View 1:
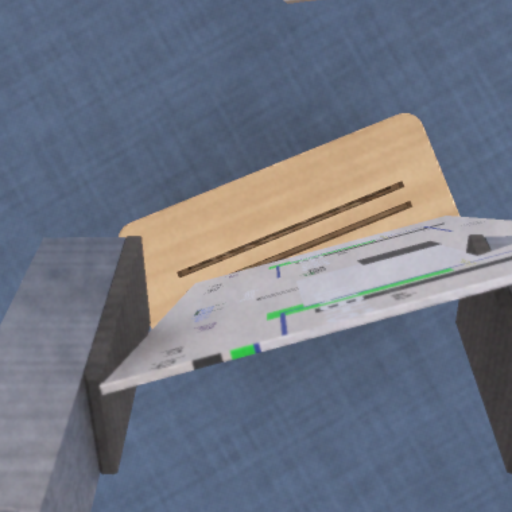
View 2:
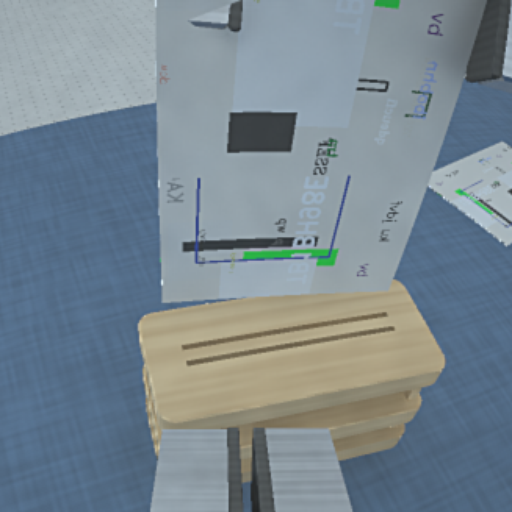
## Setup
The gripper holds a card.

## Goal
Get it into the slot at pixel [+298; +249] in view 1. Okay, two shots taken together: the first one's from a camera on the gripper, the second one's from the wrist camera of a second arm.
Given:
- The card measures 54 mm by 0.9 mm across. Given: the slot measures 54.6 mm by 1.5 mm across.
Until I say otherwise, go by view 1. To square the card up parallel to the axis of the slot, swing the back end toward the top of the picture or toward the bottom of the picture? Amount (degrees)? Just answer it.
0 degrees
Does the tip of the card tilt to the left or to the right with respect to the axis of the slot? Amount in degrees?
0 degrees
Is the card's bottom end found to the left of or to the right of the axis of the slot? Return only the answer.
Right
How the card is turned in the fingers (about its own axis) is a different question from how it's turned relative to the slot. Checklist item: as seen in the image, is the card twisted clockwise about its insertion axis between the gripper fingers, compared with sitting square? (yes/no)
No
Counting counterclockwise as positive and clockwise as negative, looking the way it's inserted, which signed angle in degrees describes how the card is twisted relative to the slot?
-7°
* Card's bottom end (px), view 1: x=321, y=251
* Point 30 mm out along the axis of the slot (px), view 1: x=304, y=259
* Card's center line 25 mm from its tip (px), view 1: x=330, y=261
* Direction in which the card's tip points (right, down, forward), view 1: [0.01, 0.01, 1.00]
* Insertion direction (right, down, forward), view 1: [0.01, 0.01, 1.00]
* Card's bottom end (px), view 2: x=279, y=294
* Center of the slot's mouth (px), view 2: x=290, y=329
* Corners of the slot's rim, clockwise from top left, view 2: x=184, y=344, x=383, y=312, x=385, y=316, x=186, y=349
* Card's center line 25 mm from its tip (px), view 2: x=295, y=210
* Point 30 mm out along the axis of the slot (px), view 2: x=310, y=238
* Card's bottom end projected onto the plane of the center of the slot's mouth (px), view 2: x=273, y=328
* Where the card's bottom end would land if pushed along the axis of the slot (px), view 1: x=317, y=247
